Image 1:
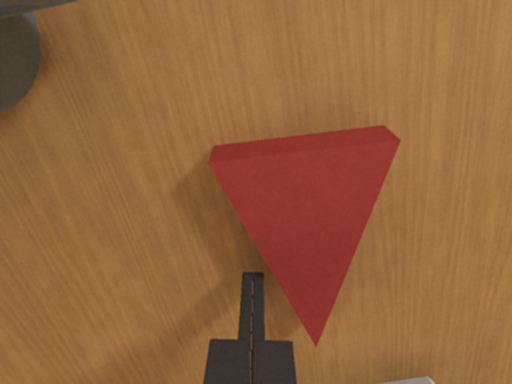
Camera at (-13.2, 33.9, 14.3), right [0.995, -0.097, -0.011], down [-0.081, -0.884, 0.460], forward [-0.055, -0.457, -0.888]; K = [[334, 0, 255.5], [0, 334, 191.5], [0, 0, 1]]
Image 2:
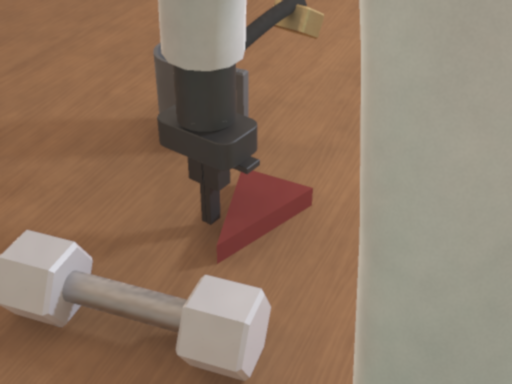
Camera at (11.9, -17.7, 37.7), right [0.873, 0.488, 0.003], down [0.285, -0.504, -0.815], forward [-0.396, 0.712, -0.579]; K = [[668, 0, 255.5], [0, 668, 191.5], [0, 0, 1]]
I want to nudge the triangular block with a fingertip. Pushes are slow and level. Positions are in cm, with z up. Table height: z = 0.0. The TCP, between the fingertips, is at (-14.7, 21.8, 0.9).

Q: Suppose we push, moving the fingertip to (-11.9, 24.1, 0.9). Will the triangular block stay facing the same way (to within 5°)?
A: No

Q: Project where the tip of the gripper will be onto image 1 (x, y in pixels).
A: (305, 241)

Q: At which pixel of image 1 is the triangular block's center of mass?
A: (305, 220)

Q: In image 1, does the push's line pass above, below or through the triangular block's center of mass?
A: Below it
